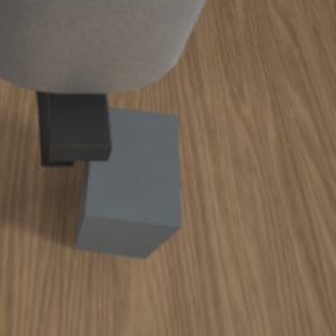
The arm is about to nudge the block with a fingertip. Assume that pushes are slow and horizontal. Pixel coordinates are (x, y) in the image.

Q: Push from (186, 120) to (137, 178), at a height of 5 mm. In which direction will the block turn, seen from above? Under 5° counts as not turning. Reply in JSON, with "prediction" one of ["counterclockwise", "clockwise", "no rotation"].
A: {"prediction": "no rotation"}
